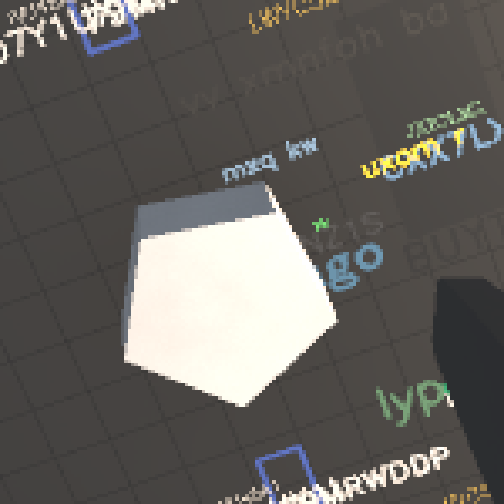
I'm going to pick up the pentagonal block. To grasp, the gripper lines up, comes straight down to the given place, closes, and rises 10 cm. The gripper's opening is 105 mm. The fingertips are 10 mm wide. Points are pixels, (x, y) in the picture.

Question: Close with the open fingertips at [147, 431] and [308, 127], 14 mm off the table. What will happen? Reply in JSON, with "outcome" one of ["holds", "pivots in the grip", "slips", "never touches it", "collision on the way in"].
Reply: {"outcome": "holds"}
